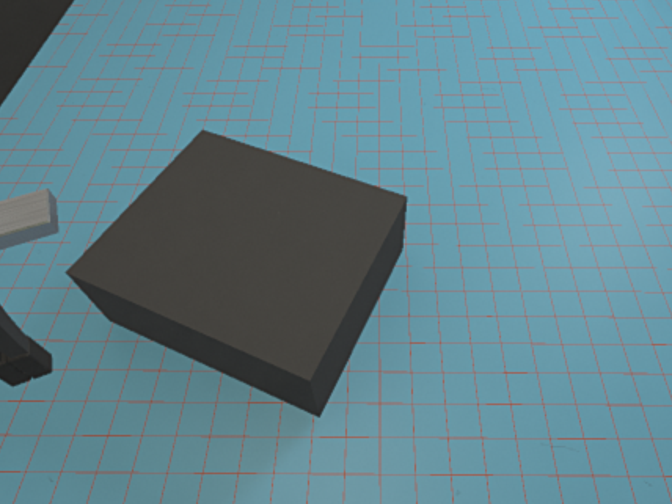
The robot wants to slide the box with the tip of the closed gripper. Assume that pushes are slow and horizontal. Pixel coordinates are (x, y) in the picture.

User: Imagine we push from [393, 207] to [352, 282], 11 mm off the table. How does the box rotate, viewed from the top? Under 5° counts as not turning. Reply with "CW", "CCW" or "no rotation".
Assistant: CW
